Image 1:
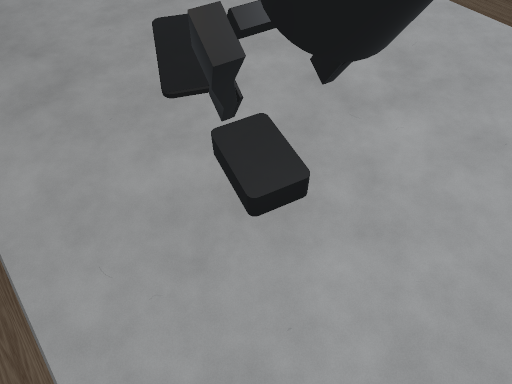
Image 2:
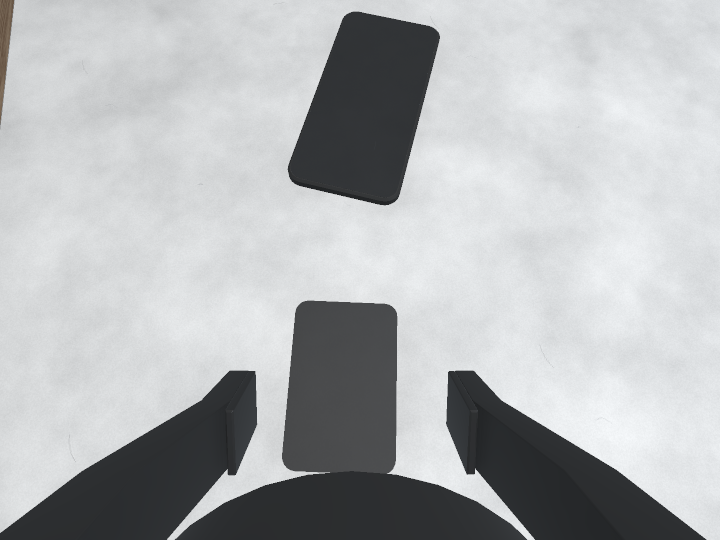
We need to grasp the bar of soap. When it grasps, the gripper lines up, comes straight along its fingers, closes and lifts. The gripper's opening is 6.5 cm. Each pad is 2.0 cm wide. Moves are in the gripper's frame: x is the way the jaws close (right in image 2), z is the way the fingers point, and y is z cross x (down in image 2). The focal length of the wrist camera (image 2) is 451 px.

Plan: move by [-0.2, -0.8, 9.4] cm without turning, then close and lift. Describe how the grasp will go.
It's held firmly, and lifts cleanly.

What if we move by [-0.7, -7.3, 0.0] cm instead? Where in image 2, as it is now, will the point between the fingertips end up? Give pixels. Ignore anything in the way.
[329, 181]

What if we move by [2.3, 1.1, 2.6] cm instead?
[410, 395]
